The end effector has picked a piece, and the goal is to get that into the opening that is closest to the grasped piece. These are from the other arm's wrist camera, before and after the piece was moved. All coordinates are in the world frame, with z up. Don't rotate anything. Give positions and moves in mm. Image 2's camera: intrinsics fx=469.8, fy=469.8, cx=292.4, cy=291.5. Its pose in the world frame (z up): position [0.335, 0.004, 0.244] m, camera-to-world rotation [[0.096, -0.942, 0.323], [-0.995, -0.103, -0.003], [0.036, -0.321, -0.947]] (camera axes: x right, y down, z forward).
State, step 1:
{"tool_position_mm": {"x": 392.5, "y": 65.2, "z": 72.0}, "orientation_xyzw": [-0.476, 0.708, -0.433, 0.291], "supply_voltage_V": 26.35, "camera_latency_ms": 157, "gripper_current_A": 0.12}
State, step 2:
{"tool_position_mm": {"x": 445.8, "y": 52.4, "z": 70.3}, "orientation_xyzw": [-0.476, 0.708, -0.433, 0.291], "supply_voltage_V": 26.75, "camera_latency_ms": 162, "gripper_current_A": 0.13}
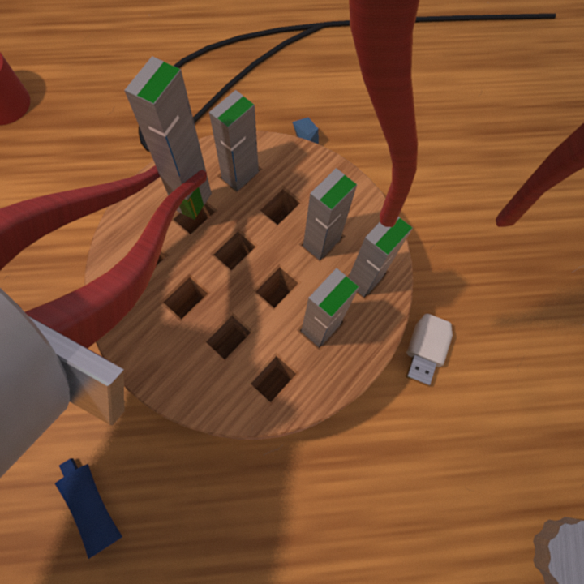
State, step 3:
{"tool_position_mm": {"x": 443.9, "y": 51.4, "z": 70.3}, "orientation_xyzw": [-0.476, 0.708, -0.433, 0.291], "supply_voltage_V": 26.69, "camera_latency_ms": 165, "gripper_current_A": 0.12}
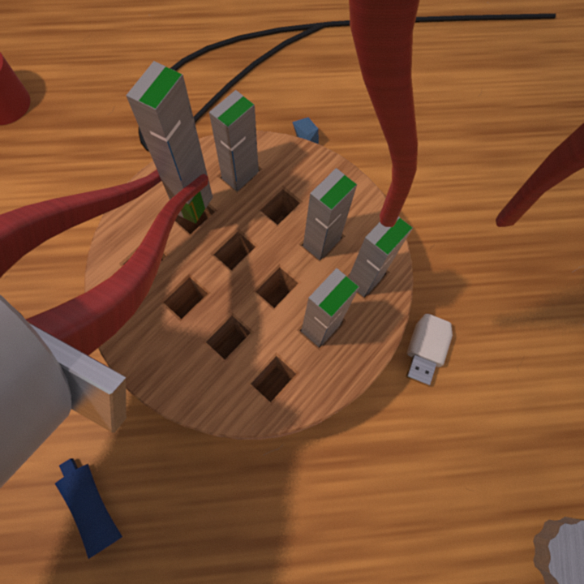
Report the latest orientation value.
[-0.476, 0.708, -0.433, 0.291]
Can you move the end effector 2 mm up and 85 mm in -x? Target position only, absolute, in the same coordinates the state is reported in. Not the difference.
{"x": 358.9, "y": 51.4, "z": 72.3}
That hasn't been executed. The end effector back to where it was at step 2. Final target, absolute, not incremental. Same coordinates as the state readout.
{"x": 445.8, "y": 52.4, "z": 70.3}
